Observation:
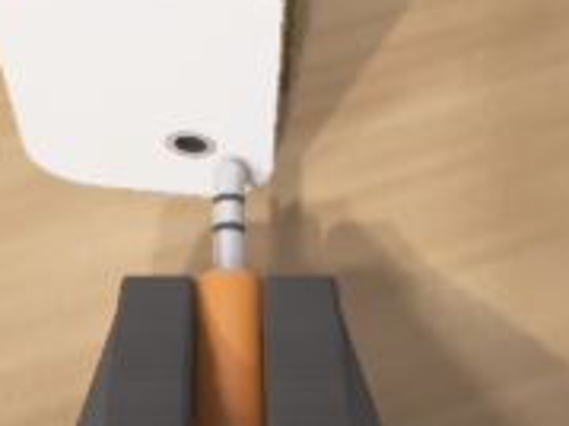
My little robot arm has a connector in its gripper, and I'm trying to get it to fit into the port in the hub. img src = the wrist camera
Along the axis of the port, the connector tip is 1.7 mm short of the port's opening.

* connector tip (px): (228, 166)
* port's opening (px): (190, 144)
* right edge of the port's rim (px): (207, 146)
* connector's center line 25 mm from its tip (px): (228, 384)
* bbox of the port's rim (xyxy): [174, 135, 207, 153]
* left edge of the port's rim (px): (174, 142)
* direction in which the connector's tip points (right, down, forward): [0.00, -0.81, 0.59]
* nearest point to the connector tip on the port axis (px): (188, 157)
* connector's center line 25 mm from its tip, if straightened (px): (202, 382)
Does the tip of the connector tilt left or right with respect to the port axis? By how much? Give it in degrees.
left, 6°
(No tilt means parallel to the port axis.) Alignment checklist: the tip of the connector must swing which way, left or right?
right
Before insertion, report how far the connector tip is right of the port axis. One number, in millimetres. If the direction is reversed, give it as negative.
+4.7
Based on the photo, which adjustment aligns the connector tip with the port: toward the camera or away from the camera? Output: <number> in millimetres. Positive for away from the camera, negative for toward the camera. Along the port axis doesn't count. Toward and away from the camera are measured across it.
-1.0
